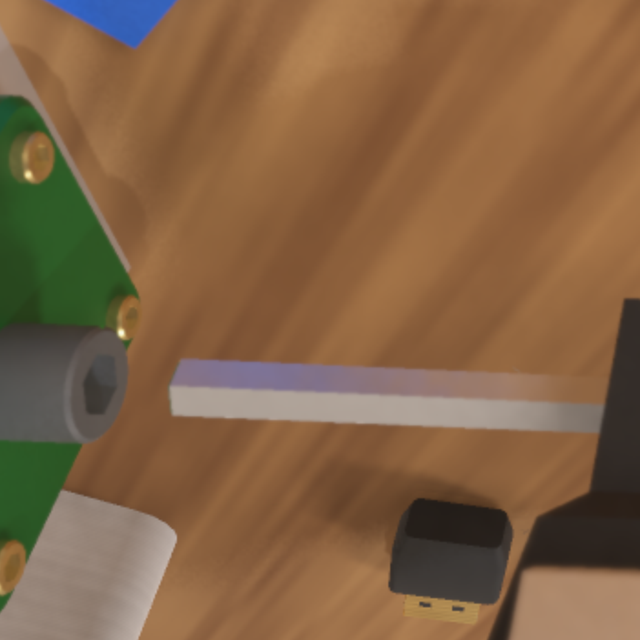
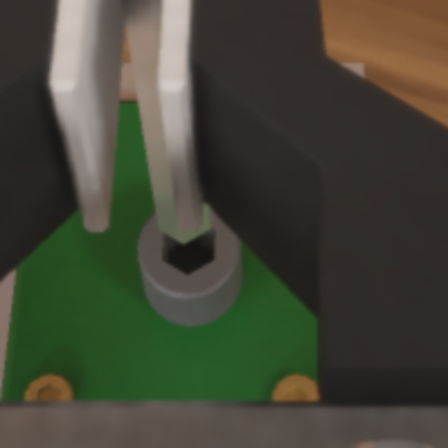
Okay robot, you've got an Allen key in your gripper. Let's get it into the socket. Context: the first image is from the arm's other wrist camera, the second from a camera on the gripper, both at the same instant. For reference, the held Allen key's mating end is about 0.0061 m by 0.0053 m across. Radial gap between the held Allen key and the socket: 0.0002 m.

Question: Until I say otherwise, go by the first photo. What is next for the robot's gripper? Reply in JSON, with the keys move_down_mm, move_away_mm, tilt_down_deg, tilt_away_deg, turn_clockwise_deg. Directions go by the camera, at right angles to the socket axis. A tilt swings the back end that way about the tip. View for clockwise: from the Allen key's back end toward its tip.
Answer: {"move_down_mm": 0.0, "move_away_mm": 0.0, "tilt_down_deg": 0, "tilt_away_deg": 0, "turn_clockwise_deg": 0}
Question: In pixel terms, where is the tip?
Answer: x=180, y=387
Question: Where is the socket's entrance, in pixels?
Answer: x=100, y=384
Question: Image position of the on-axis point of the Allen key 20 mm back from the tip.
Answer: x=391, y=396
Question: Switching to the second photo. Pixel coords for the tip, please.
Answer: x=185, y=216
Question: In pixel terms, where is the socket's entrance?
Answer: x=189, y=244
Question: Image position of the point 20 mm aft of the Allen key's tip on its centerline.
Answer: x=174, y=130
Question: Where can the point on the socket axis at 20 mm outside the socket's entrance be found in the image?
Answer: x=178, y=163
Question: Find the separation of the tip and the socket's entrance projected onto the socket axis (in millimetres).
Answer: 7
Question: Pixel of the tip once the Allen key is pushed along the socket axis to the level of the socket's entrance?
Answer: x=188, y=244
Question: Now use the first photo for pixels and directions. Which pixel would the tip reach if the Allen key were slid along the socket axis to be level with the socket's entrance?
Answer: x=100, y=384
